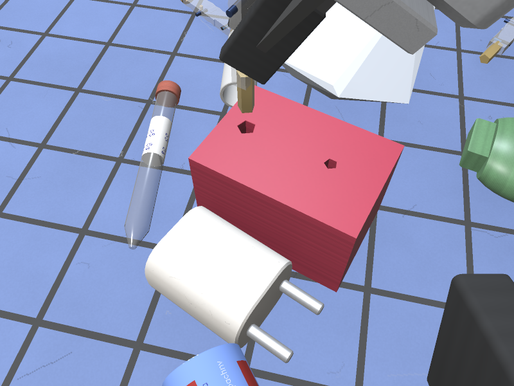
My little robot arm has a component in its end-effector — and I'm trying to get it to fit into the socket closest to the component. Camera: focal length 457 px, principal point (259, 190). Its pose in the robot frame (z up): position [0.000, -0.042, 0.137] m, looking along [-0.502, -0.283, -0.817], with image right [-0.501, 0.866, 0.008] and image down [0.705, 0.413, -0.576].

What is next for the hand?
It's lined up and straight, so guide it straight in.
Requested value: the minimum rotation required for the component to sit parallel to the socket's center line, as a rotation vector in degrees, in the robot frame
[0, 0, 0]
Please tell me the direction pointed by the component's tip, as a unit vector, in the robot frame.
[0.00, 0.00, -1.00]
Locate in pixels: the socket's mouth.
(246, 127)
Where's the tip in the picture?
(246, 108)
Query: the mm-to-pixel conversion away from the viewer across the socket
2.1
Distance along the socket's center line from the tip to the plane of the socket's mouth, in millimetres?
9.6 mm
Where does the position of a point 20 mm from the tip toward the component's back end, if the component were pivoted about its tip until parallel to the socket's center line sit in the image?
(245, 59)
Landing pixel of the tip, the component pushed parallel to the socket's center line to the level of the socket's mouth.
(246, 127)
